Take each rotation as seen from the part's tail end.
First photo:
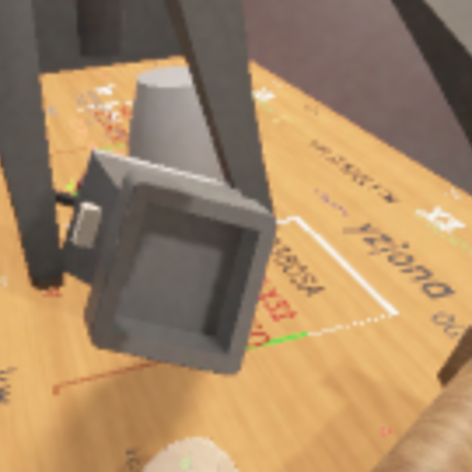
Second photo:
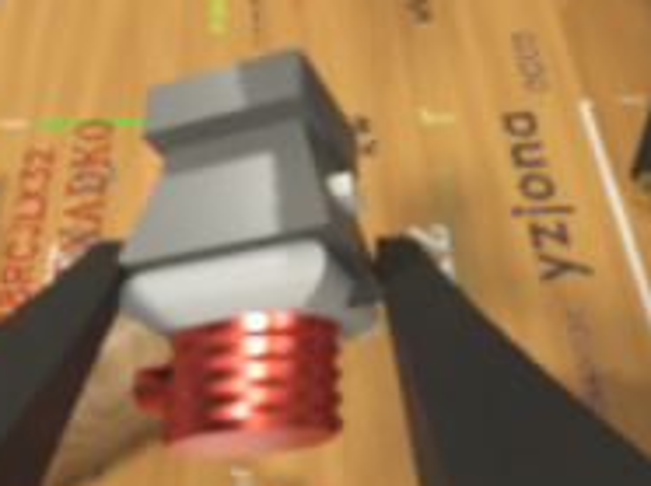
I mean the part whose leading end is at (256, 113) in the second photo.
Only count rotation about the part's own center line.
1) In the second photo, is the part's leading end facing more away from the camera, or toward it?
Away
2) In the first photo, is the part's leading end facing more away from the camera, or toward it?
Toward
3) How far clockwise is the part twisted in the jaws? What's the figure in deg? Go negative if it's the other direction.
-22
